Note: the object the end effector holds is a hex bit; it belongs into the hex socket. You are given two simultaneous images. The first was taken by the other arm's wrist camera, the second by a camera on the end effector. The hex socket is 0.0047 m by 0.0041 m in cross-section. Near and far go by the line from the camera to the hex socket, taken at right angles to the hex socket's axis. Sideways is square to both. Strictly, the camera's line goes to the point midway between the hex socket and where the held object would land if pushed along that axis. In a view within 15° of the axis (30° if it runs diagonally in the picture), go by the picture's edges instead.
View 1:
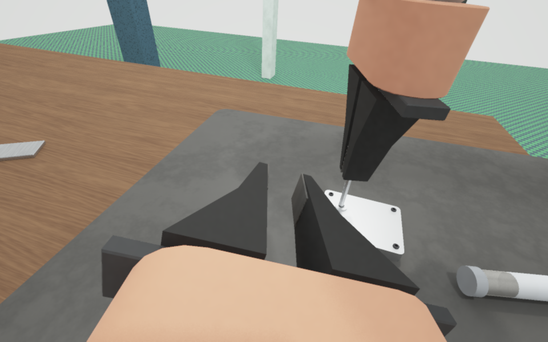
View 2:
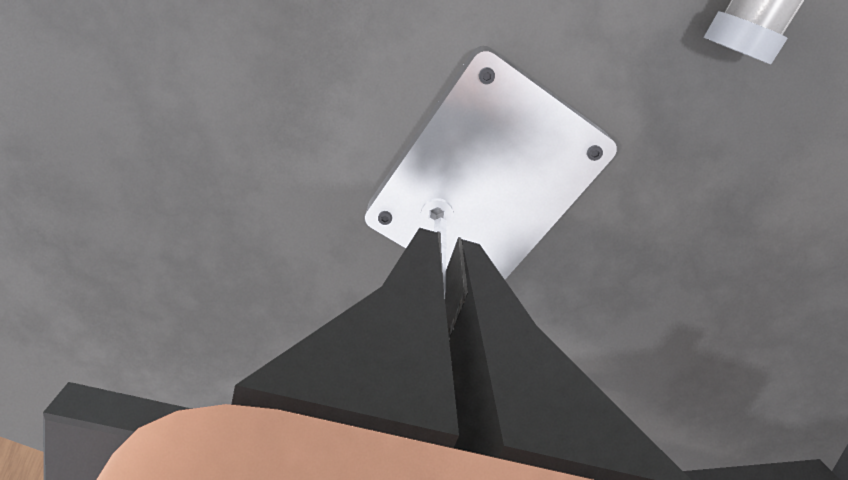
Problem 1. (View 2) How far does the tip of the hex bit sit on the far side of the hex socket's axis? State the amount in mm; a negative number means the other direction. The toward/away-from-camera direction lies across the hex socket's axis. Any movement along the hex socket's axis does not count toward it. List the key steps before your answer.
View 2: tip at (440, 223), hex socket at (437, 215)
View 1: tip at (341, 204), hex socket at (341, 205)
Let g be the gap along the axis, d the offset away from view 2's camera, and s the offset to the right in view 2
s ≈ 1.0 mm
In view 2 it looks 2.4 mm out along the axis: 0.44 g + 0.9 d - 0.01 s = 2.4
In view 1 it looks 0.7 mm out along the axis: 0.75 g - 0.42 d - 0.52 s = 0.7
Solving: g = 2.5 mm, d = 1.5 mm
Answer: 1.5
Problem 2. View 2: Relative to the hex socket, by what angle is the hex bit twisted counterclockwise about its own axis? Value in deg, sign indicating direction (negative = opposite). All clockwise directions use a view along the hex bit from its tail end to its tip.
1
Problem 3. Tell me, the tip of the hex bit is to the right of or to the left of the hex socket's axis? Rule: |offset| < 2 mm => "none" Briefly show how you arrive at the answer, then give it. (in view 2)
Tip at (440, 223), hex socket at (437, 215)
Gap along the axis ≈ 2.5 mm
Pushed straight in, it lands at (440, 219)
Its miss has a component of 3.4 px right
Scale that way ≈ 3.32 px/mm
Offset = 3.4 / 3.32 = 1.0 mm
Answer: none
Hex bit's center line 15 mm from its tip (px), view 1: (345, 190)
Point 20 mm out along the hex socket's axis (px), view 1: (346, 187)
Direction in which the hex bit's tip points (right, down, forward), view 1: [-0.08, 0.82, 0.57]
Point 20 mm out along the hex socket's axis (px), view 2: (437, 247)
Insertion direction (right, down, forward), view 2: [0.02, -0.48, 0.88]
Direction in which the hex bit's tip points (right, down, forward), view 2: [0.05, -0.43, 0.90]
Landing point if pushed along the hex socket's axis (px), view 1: (340, 206)
